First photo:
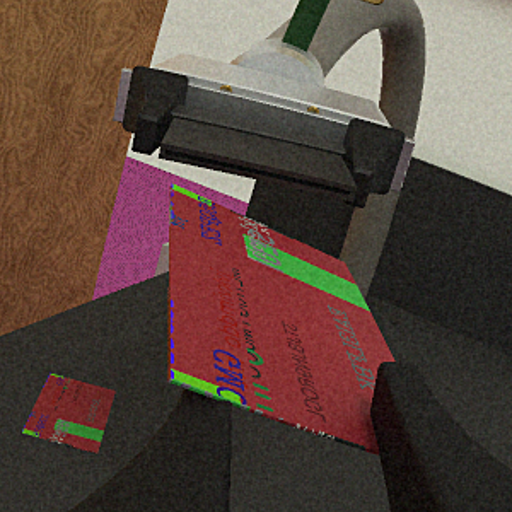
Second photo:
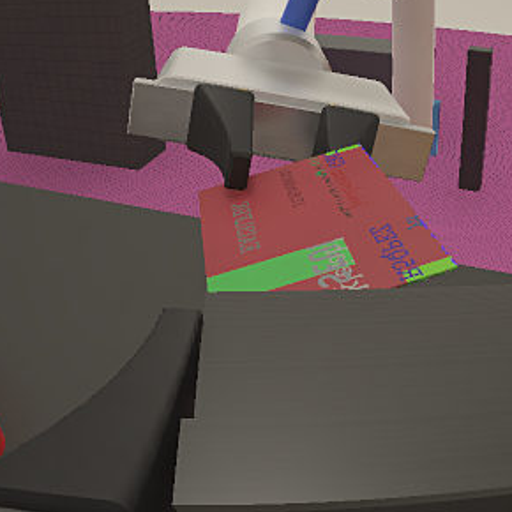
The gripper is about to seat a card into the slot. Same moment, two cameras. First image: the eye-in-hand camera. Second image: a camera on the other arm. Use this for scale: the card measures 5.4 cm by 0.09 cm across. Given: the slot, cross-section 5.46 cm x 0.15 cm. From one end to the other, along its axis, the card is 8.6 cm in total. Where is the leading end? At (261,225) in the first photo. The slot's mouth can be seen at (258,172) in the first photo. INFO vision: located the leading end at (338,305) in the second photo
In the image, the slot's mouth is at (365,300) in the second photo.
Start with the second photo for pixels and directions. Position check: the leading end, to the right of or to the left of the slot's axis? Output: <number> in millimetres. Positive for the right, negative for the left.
-5.4

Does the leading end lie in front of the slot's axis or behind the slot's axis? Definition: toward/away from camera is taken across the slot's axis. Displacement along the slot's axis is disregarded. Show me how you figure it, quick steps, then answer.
The second photo: leading end at (338,305), slot at (365,300)
The first photo: leading end at (261,225), slot at (258,172)
Let g be the gap along the axis, d the offset away from the second photo's camera, and s the offset to the right in the second photo
s ≈ -5.4 mm
In the second photo it looks 0.4 mm out along the axis: 0.54 g - 0.84 d - 0.03 s = 0.4
In the first photo it looks 14.4 mm out along the axis: 0.28 g + 0.82 d - 0.5 s = 14.4
Solving: g = 14.8 mm, d = 9.2 mm
So: Behind

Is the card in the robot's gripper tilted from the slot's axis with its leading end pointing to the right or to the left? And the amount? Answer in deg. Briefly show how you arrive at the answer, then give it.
Leading end at (338,305)
50 mm back along its center line: (298,212)
If it were straight, that would be at (317,209)
The difference has a component of 19.1 px to the left
At about 3.67 px/mm, that's 19.1 / 3.67 = 5.2 mm
Its back end leans asin(5.2 / 50) = 6° that way, so its leading end points to the right
So: Right, 6 deg

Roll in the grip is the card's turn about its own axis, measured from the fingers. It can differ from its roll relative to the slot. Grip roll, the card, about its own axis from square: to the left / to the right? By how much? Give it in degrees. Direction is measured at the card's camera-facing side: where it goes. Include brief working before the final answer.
Across its leading end, its midline runs from (220,341) to (452,269)
Square in the fingers, that would run from (215,295) to (448,314)
So it's rolled about 25° to the left
So: Left, 25 deg

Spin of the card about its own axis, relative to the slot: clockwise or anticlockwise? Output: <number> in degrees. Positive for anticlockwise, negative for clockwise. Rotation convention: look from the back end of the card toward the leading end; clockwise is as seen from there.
-15

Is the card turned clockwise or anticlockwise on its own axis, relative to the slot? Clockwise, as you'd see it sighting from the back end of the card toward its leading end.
Clockwise
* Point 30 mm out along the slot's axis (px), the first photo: (260,206)
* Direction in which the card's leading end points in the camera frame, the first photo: [-0.09, -0.45, 0.89]
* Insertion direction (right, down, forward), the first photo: [0.01, -0.42, 0.91]
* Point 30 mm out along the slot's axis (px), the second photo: (345,229)
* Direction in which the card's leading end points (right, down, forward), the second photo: [0.19, 0.41, -0.89]
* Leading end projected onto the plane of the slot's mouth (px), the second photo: (346,346)
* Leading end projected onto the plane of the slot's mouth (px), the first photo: (260,207)

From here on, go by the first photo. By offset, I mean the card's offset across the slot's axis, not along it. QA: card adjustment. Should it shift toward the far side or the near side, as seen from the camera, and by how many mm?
Near side, 10.7 mm

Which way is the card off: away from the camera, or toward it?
away
